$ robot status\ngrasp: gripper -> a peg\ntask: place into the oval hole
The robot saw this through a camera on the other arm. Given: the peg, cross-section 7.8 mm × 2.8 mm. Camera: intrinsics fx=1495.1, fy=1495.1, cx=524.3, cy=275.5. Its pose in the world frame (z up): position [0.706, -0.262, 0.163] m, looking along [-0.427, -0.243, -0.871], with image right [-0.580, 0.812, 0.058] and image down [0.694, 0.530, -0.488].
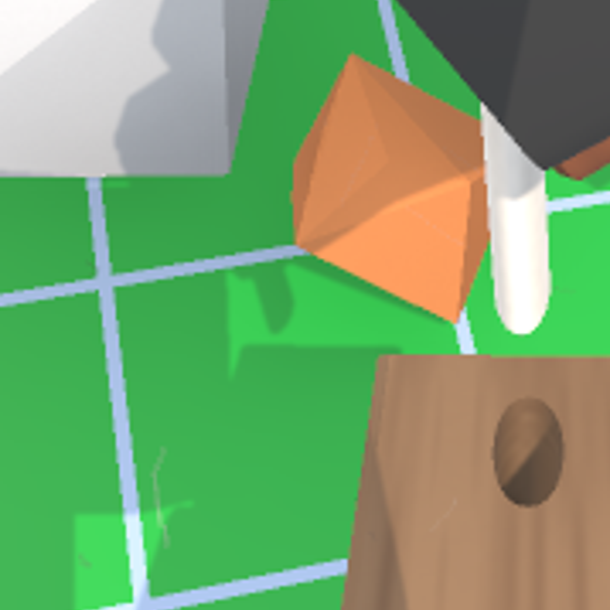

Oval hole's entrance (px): (528, 449)
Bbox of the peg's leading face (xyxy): [494, 243, 549, 335]
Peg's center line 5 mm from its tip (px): (517, 204)
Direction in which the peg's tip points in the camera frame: [0.05, 0.80, 0.60]
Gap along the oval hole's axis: 11.4 mm
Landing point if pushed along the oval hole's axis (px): (521, 457)
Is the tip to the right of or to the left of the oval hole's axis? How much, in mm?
0.4 mm left
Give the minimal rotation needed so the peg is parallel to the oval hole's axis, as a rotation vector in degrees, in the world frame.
[-1, -3, -1]
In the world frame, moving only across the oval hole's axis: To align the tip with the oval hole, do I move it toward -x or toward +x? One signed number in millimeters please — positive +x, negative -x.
-0.7
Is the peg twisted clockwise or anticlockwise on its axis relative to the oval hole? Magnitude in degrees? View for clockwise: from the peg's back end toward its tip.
0 degrees
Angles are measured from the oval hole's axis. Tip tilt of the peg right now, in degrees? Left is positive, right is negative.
-3°
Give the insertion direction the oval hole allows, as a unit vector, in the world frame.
[0.32, 0.29, -0.90]
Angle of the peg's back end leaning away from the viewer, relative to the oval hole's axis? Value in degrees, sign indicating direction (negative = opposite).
-2
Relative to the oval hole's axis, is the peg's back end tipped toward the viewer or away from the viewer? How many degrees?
2 degrees toward
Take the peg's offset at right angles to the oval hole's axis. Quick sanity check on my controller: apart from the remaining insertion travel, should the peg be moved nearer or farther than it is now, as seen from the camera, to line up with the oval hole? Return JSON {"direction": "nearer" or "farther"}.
{"direction": "farther"}
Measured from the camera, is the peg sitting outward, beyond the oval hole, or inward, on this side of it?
Inward
